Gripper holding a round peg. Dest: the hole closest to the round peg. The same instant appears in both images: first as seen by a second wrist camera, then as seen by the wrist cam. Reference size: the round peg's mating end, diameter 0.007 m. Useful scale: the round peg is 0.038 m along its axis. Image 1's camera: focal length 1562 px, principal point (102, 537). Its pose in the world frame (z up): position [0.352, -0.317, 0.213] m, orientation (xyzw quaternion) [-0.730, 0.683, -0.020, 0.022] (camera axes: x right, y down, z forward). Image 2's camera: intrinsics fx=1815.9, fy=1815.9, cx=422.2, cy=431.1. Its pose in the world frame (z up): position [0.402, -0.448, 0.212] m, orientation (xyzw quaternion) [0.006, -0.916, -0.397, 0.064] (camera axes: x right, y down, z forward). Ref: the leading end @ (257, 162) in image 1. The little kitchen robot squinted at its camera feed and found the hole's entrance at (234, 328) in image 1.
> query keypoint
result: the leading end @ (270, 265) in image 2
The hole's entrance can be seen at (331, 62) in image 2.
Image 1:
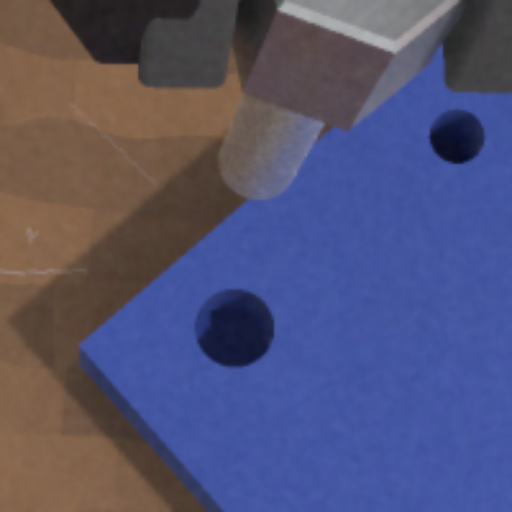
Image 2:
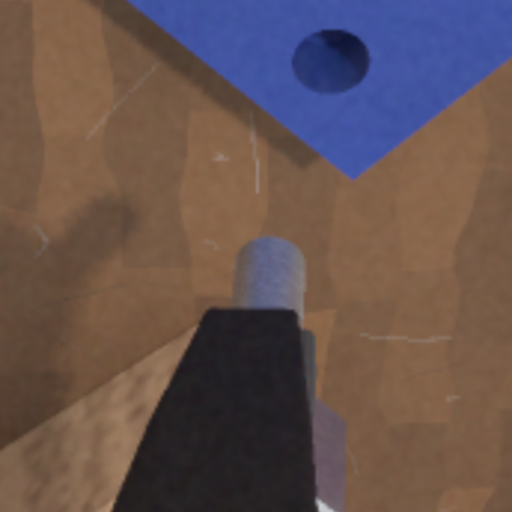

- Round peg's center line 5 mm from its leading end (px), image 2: (267, 296)
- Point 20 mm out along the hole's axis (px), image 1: (252, 287)
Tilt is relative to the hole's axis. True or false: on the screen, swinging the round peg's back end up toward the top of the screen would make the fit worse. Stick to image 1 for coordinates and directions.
True
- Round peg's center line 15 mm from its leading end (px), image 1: (293, 88)
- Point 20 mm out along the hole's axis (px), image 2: (346, 176)
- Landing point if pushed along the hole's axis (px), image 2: (254, 72)
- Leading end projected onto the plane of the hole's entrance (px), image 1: (228, 250)
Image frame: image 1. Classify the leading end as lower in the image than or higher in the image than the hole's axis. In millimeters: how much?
8.5 mm higher
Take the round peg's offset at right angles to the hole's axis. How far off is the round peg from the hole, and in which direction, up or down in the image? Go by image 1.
8.5 mm up
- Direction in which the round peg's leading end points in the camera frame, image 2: [-0.02, -0.66, 0.75]
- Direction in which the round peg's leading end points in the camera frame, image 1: [-0.09, 0.15, 0.98]
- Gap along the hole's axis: 32.0 mm
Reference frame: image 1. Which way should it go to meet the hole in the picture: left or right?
Right
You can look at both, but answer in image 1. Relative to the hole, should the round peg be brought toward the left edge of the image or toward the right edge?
It should be brought toward the right edge.
